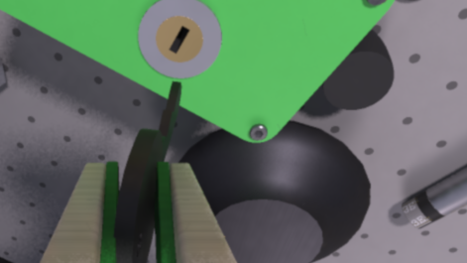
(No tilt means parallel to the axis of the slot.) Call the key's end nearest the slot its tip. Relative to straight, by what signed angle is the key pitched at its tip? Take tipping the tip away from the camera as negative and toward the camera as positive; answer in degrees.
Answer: -3°
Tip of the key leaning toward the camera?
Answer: No
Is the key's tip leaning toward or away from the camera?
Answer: It's leaning away from the camera.
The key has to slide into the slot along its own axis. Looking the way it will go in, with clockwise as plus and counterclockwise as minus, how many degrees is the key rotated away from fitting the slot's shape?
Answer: -25°
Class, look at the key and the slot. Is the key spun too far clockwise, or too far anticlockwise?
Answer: anticlockwise
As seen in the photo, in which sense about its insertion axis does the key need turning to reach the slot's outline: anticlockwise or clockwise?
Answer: clockwise
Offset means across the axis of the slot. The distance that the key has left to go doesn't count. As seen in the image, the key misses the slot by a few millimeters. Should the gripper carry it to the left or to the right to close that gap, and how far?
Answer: To the left, 3.2 mm
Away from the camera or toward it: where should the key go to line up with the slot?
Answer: Away from it
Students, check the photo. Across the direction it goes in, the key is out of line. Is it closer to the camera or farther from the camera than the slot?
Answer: Closer
